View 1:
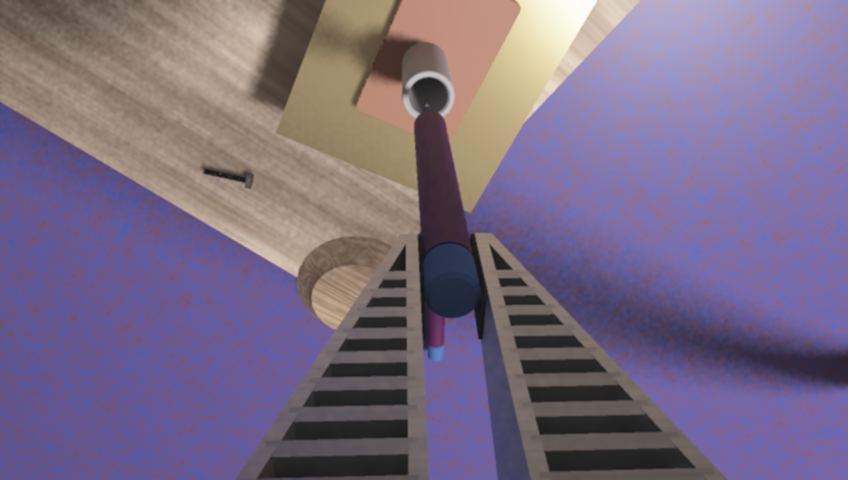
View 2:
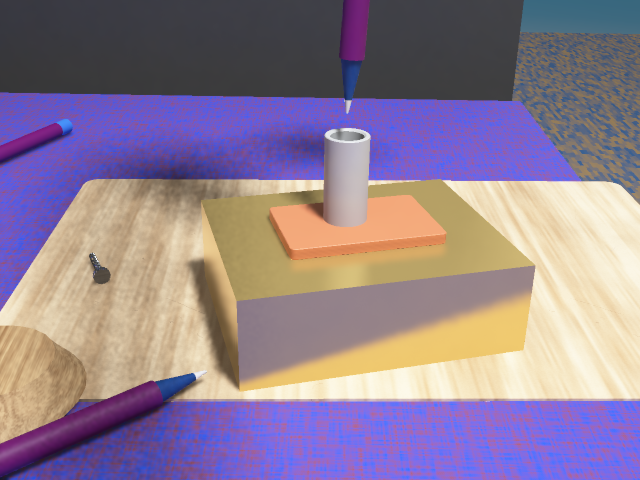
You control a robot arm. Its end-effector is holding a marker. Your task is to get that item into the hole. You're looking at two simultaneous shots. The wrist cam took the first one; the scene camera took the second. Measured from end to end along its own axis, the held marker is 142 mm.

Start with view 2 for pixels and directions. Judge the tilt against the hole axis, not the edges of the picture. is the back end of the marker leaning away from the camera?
yes
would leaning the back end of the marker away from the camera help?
no
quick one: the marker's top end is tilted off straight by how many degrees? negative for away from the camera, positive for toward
-3°
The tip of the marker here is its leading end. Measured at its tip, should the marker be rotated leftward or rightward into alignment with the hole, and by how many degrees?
Rightward, 3°
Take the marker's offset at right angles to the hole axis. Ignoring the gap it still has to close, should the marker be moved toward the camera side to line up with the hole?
Yes
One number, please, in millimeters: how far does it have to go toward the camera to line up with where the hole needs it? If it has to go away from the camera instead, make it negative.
+0.8 mm
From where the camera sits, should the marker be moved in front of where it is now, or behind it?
in front
